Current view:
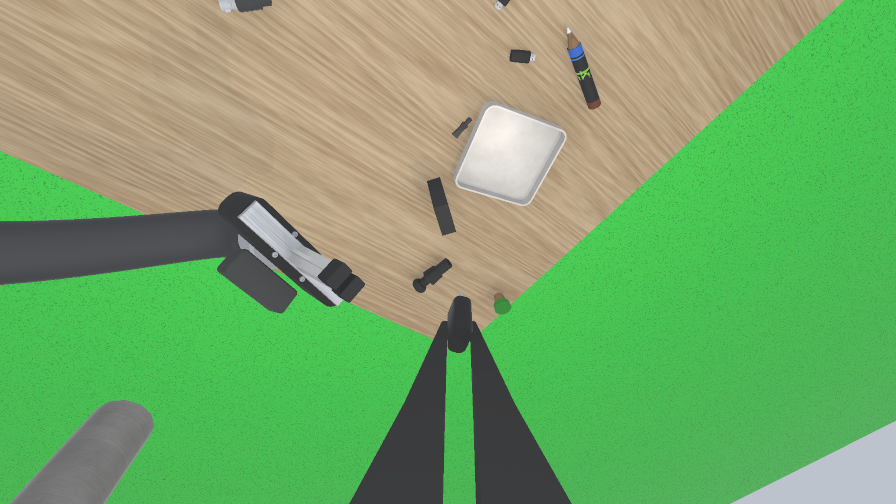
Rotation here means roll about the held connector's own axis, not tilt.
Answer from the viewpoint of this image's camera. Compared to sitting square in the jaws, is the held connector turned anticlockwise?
no

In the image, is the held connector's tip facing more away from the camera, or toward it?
away
